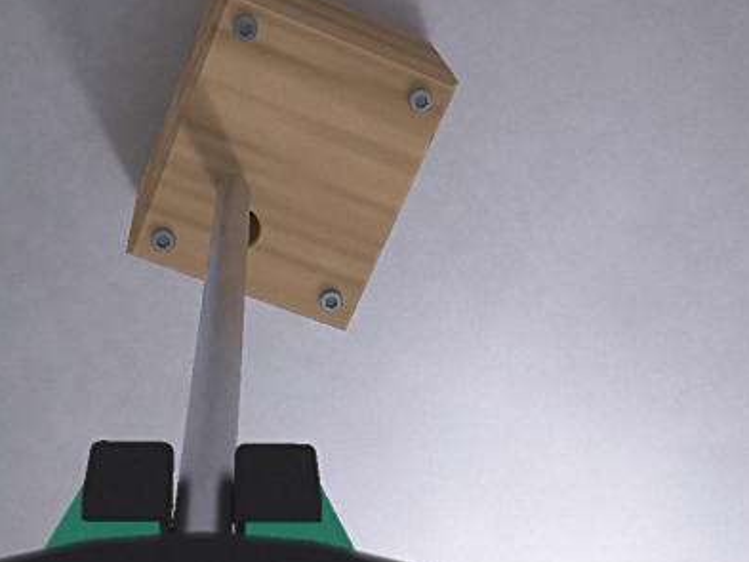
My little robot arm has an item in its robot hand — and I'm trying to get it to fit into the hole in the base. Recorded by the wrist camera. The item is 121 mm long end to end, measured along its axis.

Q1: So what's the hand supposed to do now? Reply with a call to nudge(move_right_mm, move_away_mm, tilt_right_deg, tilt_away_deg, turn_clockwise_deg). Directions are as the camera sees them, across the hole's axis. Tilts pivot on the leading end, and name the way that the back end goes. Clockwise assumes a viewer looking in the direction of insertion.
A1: nudge(0.7, 7.5, 2, 0, 0)
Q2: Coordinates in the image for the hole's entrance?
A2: (238,227)
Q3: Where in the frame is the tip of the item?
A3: (233,192)
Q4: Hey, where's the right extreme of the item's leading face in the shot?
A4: (250,192)
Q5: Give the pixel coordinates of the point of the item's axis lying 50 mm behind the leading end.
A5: (224,296)
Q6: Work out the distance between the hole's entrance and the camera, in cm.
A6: 24.4 cm
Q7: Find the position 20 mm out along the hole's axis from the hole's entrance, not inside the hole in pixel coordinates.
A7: (239,266)
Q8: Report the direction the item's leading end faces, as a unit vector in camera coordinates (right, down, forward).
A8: [-0.07, -0.42, 0.90]
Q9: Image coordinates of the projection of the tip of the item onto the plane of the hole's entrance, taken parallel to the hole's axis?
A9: (233,189)
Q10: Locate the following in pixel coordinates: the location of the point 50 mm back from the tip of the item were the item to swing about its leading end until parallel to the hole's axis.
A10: (236,296)
